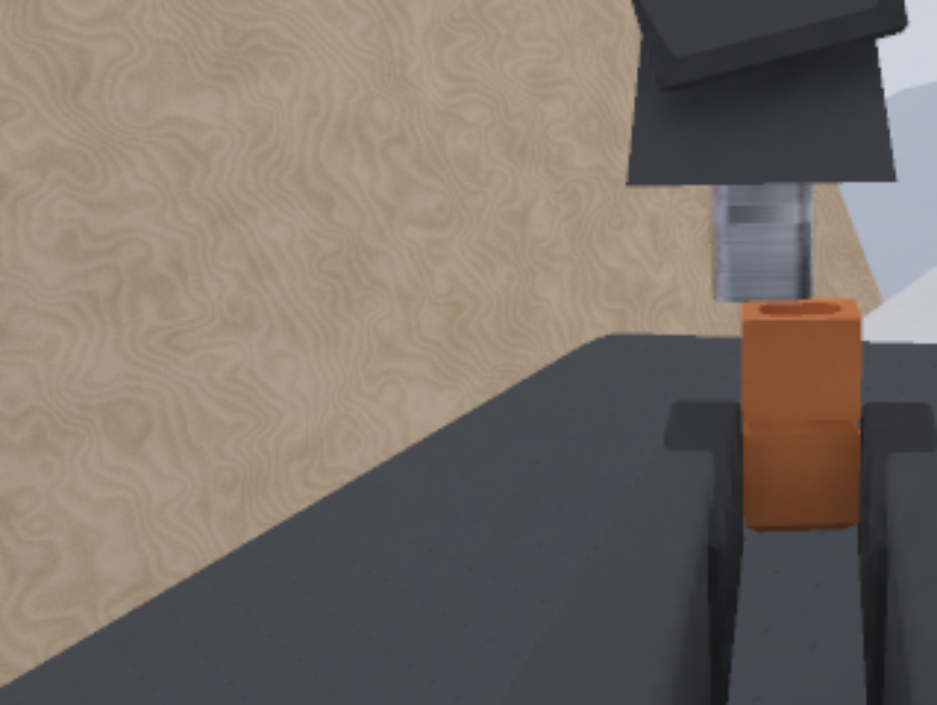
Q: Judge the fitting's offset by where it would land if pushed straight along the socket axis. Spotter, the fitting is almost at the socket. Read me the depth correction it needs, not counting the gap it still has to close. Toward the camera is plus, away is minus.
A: -21.8 mm

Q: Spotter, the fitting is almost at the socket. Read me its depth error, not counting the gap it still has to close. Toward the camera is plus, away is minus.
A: +21.8 mm

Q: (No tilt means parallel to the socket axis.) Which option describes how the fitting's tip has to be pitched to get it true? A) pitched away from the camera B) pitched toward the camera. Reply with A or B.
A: A

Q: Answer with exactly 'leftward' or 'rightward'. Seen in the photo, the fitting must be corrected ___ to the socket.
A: rightward

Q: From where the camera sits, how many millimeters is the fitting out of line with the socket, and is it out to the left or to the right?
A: 3.4 mm, to the left
